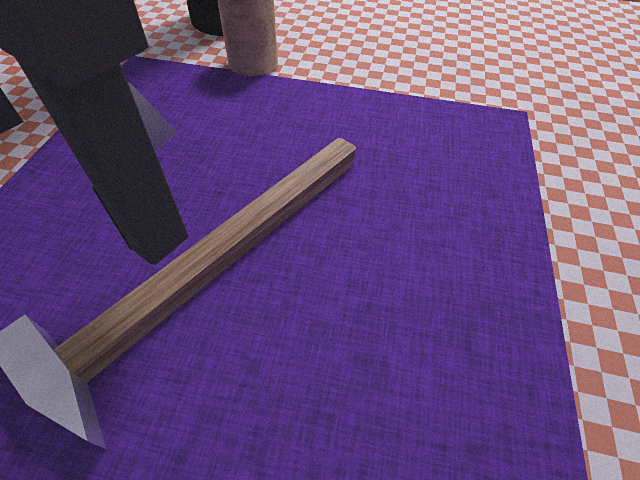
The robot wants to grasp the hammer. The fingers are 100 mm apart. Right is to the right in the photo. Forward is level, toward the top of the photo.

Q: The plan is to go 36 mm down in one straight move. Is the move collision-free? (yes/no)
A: yes
